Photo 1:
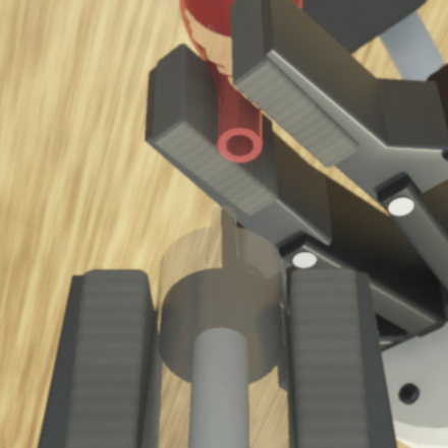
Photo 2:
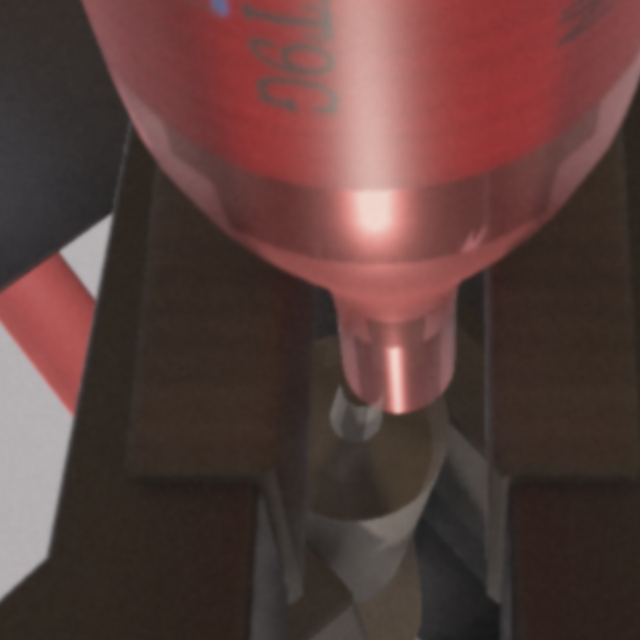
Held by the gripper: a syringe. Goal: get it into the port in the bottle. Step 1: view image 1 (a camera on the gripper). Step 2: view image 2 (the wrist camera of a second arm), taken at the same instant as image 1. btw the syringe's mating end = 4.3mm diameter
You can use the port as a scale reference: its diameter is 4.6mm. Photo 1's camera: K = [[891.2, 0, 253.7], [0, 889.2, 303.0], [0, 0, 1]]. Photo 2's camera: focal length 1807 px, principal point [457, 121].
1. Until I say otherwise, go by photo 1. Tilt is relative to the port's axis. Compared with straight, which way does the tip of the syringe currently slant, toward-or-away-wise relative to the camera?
Away from the camera

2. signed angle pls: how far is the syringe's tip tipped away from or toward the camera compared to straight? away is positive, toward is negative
+8°

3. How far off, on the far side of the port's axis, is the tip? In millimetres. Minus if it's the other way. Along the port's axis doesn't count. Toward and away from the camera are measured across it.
-7.8

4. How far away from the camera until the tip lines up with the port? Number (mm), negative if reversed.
7.8

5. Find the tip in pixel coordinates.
[223, 215]

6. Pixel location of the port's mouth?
[239, 145]

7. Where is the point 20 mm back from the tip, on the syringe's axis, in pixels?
[221, 311]

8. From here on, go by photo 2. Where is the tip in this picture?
[362, 385]

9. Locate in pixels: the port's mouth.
[399, 359]

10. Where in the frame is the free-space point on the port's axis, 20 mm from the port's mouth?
[404, 457]

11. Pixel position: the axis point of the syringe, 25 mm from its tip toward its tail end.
[347, 456]

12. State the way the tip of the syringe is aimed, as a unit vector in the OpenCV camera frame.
[0.10, -0.39, -0.91]

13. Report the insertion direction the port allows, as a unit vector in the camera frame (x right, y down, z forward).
[0.01, -0.49, -0.87]

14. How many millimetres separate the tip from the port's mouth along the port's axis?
24.3 mm

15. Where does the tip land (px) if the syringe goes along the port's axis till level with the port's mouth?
[348, 258]

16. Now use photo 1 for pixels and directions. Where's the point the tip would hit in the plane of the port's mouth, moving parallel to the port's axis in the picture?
[226, 107]

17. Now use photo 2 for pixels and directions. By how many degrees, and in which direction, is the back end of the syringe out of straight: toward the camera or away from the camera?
6°, away from the camera

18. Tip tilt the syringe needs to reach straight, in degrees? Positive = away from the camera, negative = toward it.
+6°
